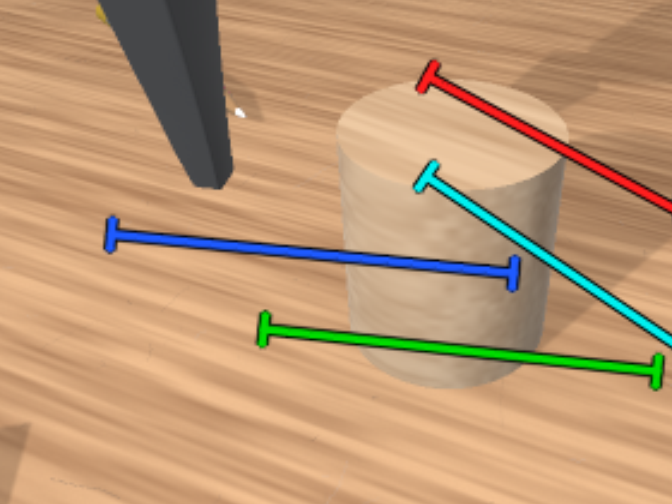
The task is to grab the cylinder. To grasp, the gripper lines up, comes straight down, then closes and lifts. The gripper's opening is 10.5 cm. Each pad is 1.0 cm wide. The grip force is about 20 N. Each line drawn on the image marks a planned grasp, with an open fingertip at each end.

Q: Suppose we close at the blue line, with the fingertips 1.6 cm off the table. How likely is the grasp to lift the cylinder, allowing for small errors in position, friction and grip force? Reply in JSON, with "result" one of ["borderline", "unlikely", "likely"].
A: {"result": "unlikely"}
